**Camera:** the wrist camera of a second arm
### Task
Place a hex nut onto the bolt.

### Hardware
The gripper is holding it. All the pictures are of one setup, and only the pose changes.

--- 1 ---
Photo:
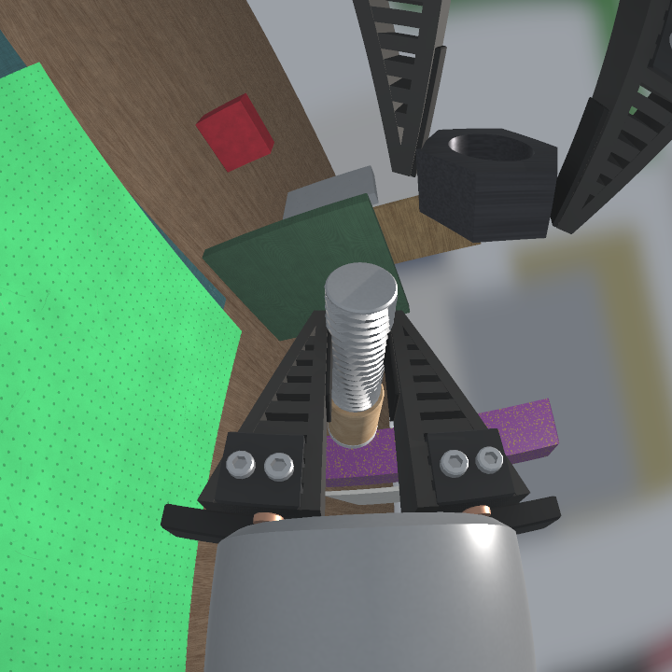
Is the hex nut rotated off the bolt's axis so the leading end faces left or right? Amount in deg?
10° right
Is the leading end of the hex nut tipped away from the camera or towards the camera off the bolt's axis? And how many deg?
1° towards
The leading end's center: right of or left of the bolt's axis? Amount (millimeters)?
29 mm right
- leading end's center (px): (488, 207)

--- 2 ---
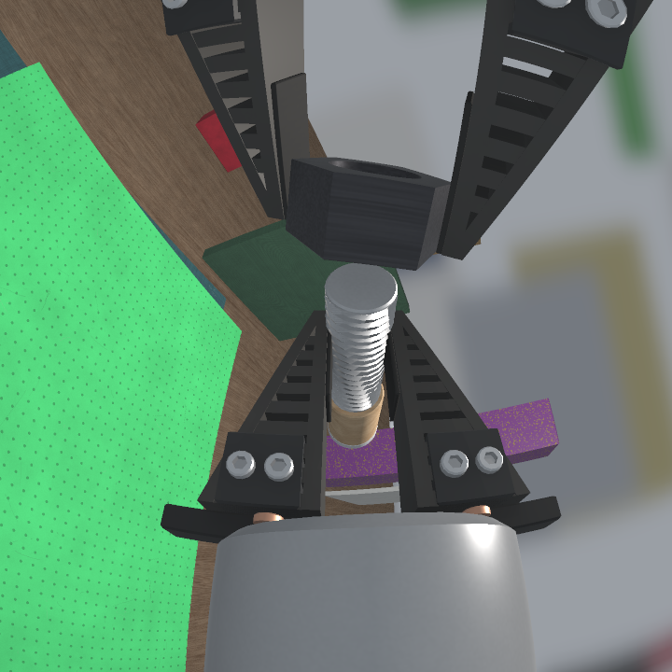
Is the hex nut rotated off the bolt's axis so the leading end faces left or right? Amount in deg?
6° left
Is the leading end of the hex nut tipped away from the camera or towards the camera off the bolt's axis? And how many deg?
18° towards
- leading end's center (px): (364, 239)

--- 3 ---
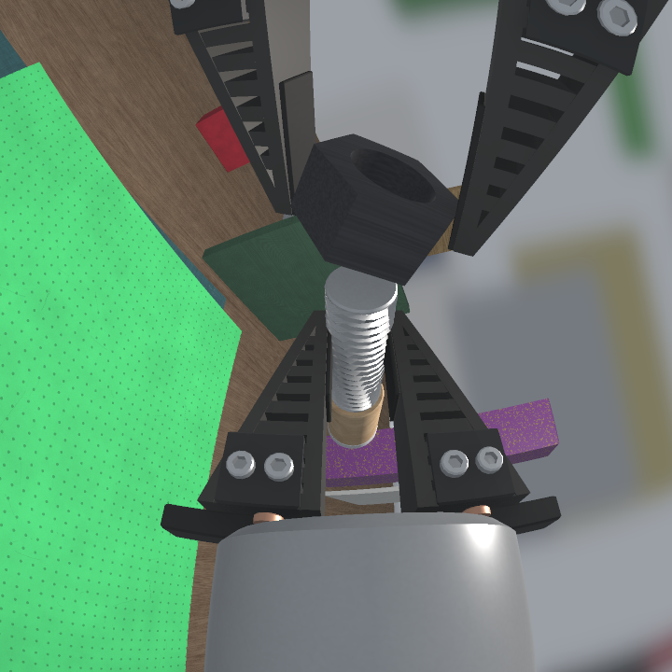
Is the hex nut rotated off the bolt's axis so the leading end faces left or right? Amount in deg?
22° left
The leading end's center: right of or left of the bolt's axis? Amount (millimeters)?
0 mm
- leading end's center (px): (362, 230)

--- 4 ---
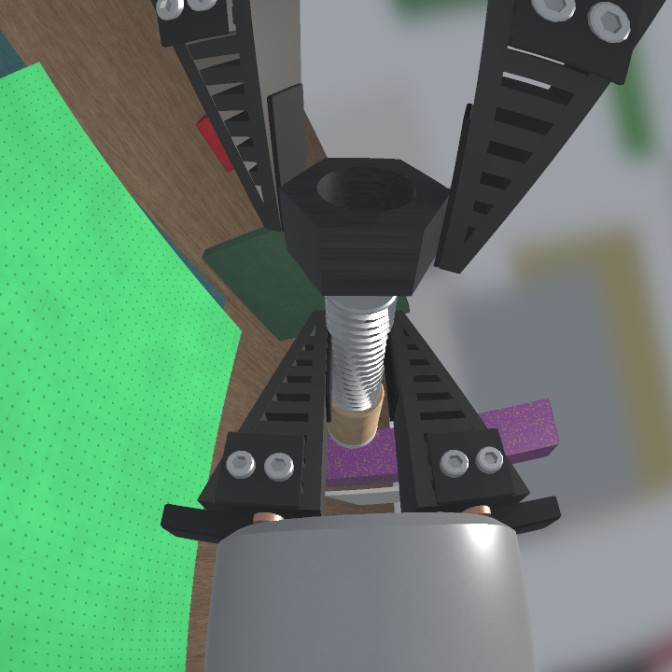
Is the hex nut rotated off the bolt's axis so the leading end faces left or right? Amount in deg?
0°
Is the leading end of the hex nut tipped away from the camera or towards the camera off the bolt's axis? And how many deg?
0°
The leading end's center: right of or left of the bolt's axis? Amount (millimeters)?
0 mm
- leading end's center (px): (363, 249)

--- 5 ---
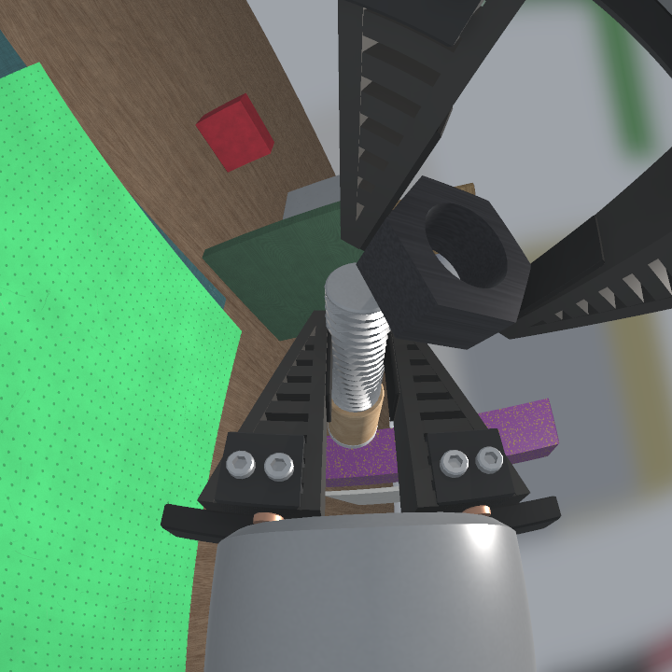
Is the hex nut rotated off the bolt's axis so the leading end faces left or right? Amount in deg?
20° left
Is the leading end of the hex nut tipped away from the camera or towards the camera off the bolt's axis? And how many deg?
13° away
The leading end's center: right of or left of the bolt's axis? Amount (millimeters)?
16 mm right
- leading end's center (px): (428, 281)

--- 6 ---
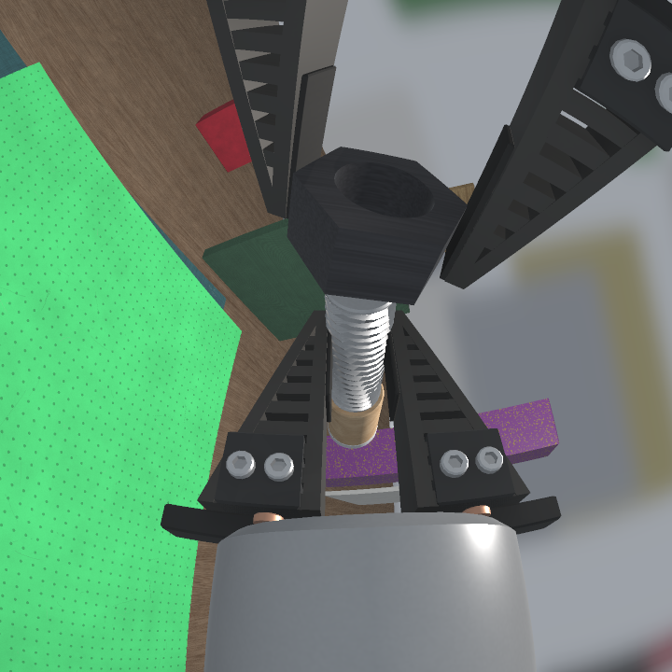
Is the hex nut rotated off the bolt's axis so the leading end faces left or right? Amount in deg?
10° left
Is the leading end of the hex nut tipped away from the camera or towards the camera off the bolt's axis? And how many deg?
3° away
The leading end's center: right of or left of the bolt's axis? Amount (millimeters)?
1 mm right
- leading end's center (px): (366, 248)

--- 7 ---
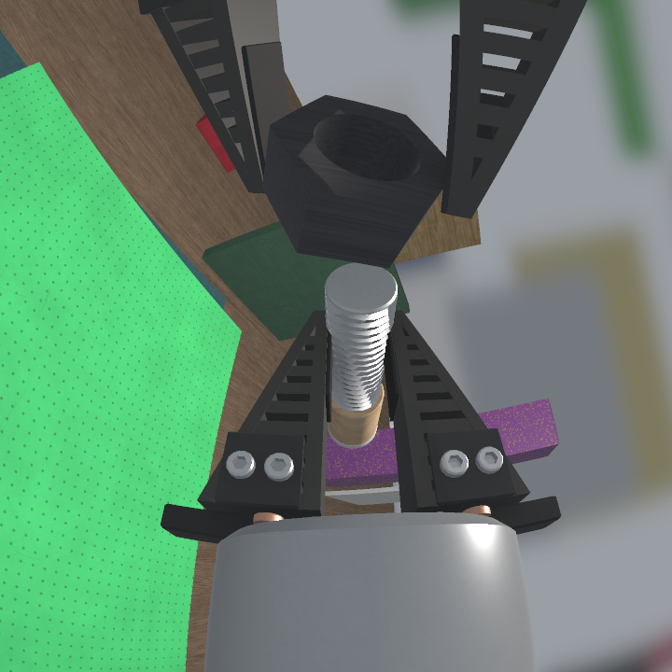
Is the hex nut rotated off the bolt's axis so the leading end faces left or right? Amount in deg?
15° left
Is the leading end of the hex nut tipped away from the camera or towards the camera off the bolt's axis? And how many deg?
15° away
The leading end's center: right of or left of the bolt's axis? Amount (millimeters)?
4 mm left
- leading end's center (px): (345, 203)

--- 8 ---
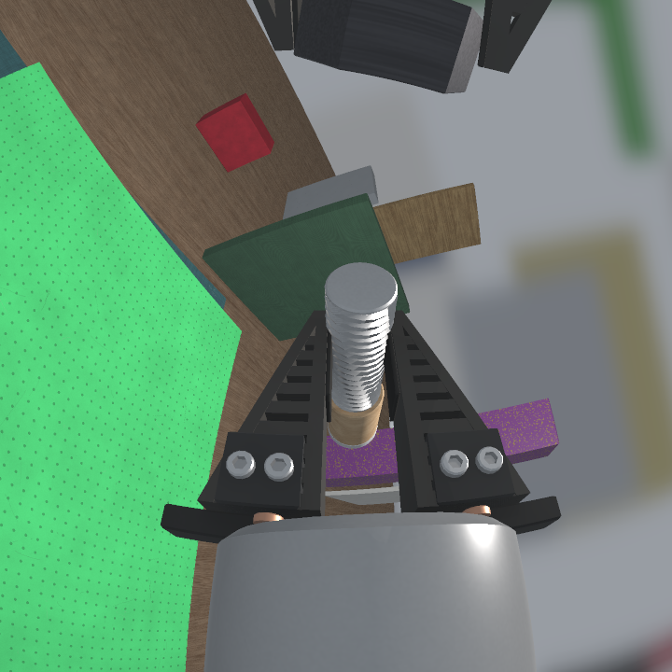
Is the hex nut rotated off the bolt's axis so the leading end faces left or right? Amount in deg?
10° left
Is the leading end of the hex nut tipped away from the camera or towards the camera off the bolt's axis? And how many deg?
2° towards
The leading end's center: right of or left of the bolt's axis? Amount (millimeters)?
2 mm right
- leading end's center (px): (382, 70)
